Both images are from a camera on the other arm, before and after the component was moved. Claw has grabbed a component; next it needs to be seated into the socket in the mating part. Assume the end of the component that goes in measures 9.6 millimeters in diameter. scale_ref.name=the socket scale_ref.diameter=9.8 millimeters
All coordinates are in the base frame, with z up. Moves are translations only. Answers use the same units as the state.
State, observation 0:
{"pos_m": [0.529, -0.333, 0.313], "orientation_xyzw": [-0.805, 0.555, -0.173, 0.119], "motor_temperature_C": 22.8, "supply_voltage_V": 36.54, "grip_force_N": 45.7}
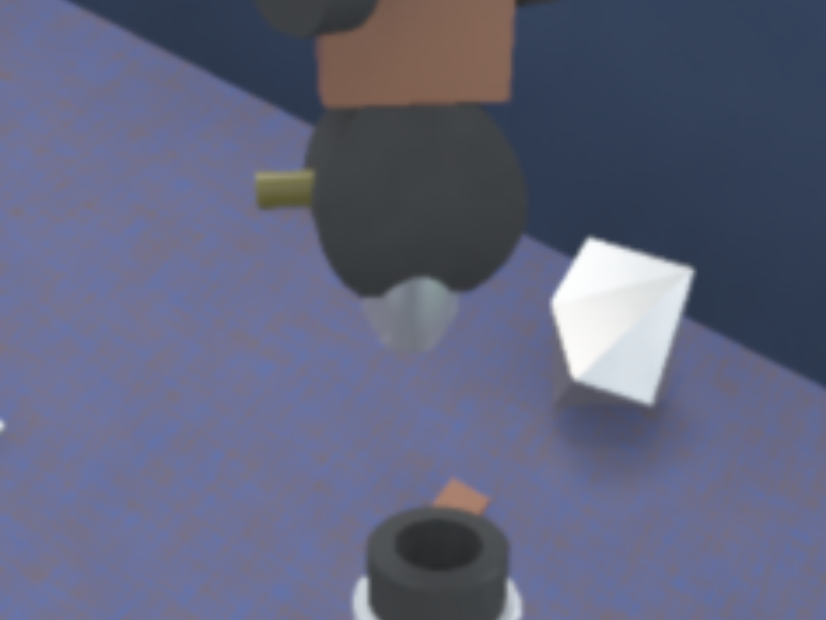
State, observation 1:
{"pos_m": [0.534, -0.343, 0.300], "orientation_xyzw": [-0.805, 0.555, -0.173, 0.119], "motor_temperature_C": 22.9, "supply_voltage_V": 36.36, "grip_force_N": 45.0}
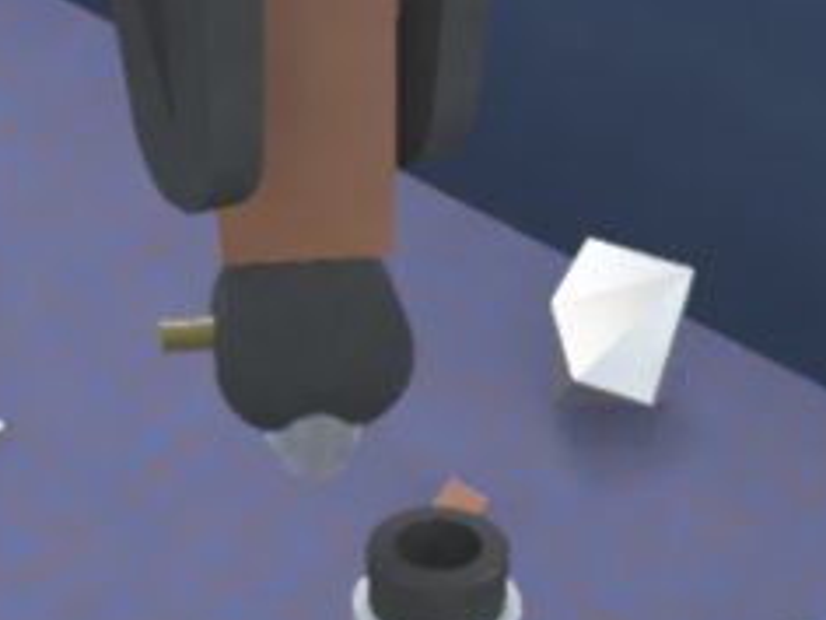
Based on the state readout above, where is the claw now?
[0.534, -0.343, 0.300]
